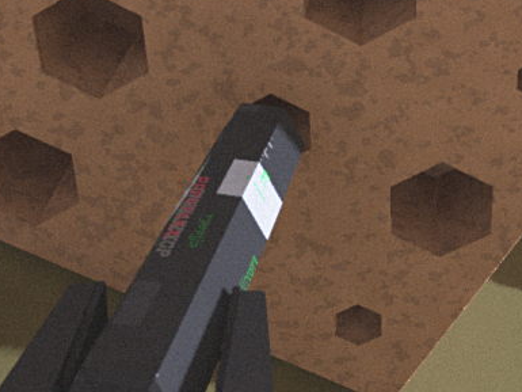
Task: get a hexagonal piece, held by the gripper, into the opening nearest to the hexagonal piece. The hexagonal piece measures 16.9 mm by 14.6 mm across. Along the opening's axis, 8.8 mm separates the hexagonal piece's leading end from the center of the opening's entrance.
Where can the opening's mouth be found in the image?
(272, 130)
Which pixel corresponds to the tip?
(263, 137)
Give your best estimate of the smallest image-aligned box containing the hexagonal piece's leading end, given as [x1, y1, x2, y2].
[228, 105, 299, 168]
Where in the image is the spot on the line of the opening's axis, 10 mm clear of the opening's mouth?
(266, 159)
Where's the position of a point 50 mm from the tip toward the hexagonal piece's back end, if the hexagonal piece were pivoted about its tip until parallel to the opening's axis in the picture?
(217, 336)
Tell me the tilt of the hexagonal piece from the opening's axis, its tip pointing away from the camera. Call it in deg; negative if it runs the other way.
3
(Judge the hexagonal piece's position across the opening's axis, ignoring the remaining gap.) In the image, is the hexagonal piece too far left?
Yes
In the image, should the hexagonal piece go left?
No
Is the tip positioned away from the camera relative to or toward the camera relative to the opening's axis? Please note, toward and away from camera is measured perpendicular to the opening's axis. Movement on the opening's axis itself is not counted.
toward
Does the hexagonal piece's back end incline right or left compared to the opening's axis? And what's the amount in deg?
left, 7°
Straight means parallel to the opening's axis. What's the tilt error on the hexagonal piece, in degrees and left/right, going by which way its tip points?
7° right
